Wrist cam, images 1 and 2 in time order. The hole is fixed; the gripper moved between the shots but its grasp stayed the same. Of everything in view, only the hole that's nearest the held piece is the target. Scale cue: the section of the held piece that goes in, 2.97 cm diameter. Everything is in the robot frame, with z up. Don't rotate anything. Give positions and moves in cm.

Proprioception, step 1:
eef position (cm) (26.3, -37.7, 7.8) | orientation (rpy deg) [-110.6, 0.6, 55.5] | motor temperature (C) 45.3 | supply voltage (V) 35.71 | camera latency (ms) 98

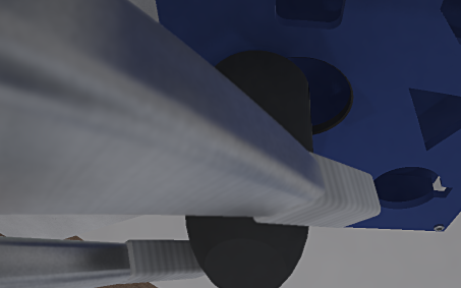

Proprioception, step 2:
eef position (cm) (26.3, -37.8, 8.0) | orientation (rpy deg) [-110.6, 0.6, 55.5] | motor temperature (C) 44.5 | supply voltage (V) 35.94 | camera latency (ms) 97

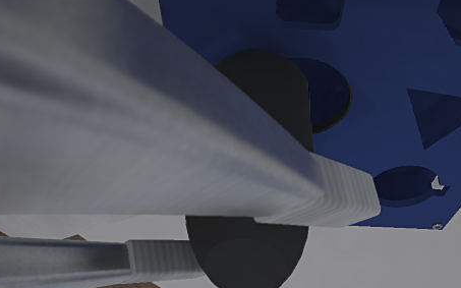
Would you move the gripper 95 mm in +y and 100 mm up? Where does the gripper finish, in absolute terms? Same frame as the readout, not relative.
(26.3, -28.3, 18.0)
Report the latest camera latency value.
97 ms
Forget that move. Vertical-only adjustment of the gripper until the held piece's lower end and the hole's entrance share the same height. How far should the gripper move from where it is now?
(0.0, 0.0, -0.3)
